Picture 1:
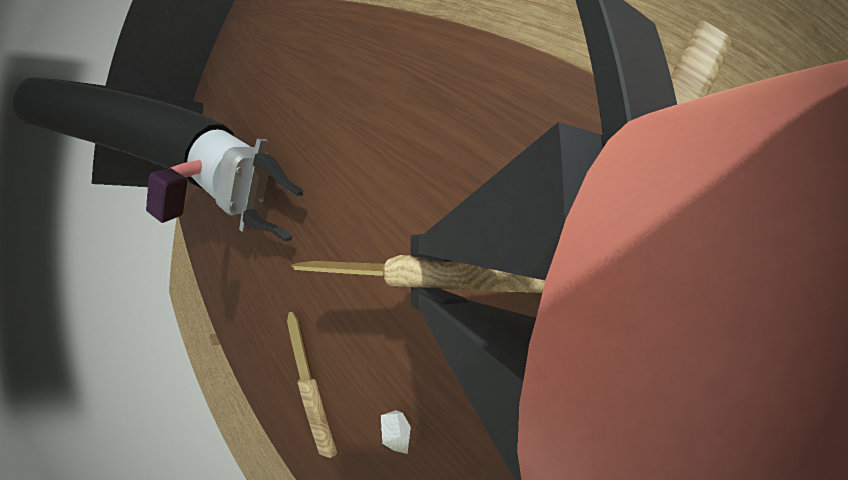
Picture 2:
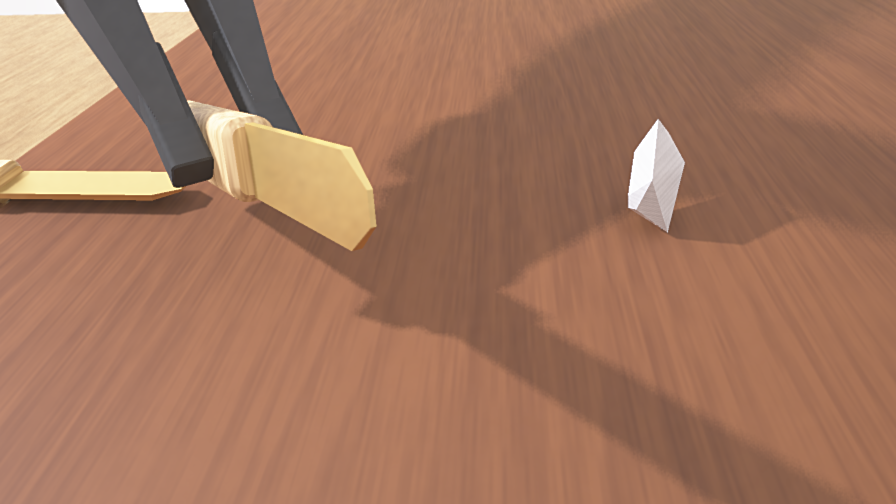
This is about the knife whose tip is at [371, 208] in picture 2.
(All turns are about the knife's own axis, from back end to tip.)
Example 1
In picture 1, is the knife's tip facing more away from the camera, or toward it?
Away
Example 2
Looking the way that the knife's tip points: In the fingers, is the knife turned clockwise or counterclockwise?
Counterclockwise
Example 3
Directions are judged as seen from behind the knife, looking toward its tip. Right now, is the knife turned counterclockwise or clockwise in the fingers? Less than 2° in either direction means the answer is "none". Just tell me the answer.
Counterclockwise
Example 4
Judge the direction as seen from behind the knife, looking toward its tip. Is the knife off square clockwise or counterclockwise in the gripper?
Counterclockwise
